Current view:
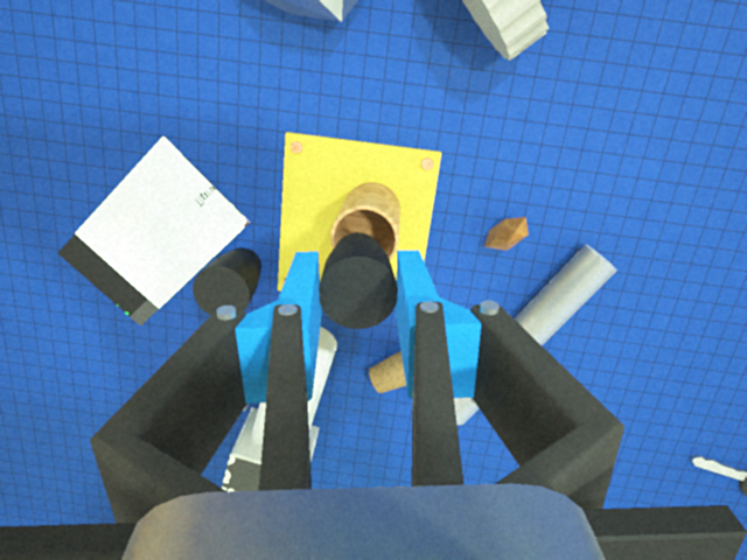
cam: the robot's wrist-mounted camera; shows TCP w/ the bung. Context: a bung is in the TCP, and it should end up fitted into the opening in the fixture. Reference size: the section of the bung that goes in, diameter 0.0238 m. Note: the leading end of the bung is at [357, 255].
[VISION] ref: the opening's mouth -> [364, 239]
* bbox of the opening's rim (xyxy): [333, 209, 395, 268]
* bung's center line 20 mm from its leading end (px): [358, 275]
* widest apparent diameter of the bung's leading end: 48 px
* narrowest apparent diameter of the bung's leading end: 44 px
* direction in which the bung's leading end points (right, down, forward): [-0.03, -0.39, 0.92]
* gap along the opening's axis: 10.3 mm
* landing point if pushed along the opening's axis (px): [360, 246]
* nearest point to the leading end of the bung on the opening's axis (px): [362, 248]
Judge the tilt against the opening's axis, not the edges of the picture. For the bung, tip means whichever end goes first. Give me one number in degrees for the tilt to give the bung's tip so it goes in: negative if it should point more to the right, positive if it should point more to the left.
-6°
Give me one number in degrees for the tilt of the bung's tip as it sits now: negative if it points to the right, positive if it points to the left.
+6°
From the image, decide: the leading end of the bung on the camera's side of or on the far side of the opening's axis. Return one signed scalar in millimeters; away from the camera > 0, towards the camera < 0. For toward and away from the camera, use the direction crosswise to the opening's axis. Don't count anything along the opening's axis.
+3.1
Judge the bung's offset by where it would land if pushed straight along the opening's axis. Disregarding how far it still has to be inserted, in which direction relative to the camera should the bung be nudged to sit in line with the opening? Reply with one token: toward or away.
toward
